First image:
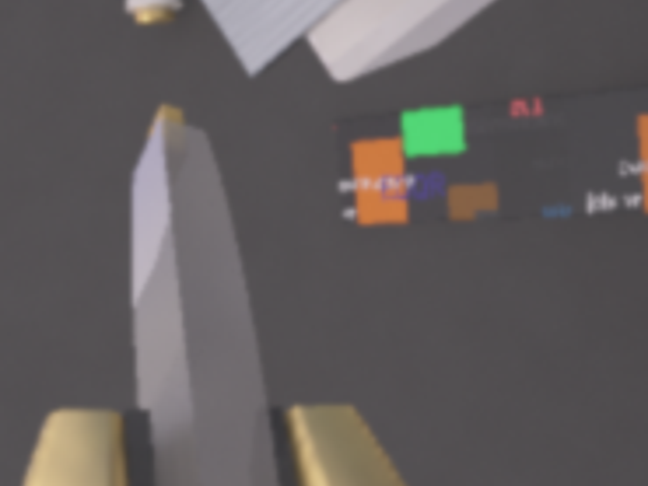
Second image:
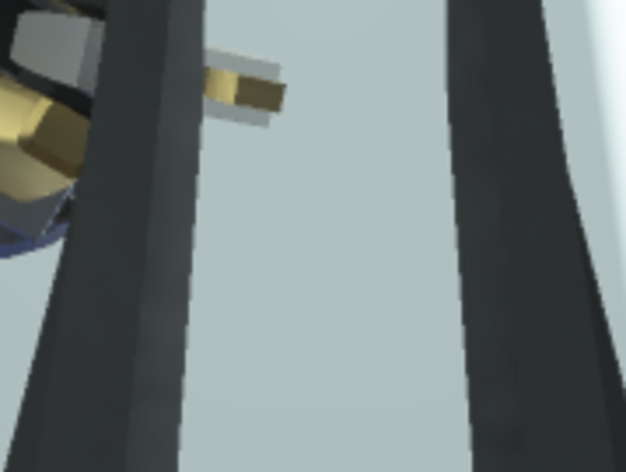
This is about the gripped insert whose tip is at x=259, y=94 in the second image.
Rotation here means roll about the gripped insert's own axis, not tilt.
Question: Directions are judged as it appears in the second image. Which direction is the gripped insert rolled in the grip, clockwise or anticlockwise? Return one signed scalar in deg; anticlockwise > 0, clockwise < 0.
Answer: 20
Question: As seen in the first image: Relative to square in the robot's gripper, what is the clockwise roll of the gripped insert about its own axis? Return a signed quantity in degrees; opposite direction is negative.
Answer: 20
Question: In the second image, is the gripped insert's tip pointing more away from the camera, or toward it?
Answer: toward
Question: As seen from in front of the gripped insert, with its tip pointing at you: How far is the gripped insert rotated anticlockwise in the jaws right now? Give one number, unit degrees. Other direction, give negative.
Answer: 20
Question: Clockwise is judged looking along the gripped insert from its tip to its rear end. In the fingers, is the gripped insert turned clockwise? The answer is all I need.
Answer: no
